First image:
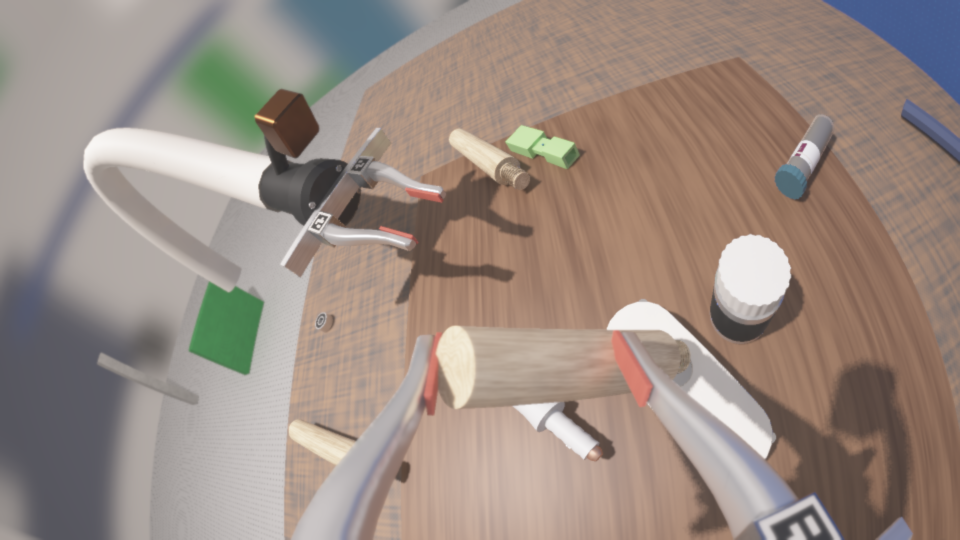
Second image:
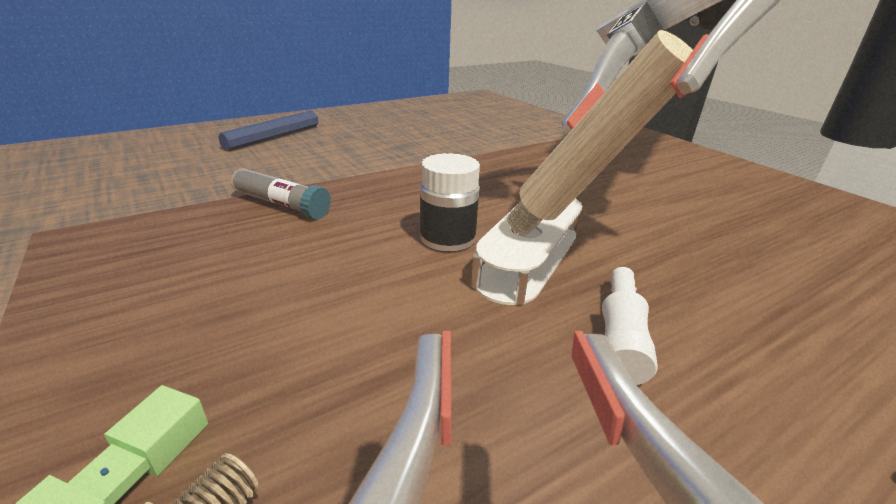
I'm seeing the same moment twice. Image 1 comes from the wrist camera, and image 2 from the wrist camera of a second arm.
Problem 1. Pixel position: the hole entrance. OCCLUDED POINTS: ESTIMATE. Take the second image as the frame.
(526, 230)

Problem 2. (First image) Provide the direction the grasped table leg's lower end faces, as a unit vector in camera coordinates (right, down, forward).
[0.84, 0.14, 0.52]

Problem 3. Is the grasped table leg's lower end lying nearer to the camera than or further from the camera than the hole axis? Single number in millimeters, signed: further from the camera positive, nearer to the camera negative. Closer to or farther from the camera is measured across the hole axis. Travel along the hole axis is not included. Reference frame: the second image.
-1.8

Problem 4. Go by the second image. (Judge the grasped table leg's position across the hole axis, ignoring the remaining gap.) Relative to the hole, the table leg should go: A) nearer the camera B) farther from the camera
B

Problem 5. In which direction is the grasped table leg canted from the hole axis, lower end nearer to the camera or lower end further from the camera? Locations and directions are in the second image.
Further

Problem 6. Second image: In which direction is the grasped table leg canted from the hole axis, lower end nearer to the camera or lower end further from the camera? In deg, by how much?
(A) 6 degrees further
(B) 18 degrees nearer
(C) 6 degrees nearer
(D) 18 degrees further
D

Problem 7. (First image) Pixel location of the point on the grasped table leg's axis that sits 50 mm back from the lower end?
(613, 362)

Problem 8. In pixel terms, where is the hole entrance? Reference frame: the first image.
(674, 369)

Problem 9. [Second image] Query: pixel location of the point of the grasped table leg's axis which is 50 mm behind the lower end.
(574, 164)

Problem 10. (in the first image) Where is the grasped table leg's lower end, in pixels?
(676, 357)

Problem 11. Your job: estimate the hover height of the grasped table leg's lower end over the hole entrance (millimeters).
3.9 mm

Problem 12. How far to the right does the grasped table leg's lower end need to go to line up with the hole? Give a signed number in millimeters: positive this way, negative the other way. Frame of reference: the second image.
+4.6

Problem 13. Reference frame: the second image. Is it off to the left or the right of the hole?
left

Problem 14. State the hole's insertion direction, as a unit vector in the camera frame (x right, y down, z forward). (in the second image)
[-0.04, 0.85, 0.53]

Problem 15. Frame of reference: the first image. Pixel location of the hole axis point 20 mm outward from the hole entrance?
(675, 358)

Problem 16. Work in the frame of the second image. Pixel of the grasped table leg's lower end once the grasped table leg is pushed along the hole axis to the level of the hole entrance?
(518, 230)

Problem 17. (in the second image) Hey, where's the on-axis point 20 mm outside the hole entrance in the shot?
(531, 197)

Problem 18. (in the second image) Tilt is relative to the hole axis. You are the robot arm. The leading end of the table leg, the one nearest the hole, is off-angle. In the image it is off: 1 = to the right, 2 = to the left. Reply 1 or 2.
2

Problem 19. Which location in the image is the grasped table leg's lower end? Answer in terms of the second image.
(518, 224)

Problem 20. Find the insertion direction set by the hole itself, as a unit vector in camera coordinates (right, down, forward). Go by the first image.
[0.48, 0.47, 0.74]

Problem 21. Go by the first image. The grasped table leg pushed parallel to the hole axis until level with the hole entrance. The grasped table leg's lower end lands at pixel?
(676, 359)

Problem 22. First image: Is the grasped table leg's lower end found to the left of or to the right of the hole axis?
Right
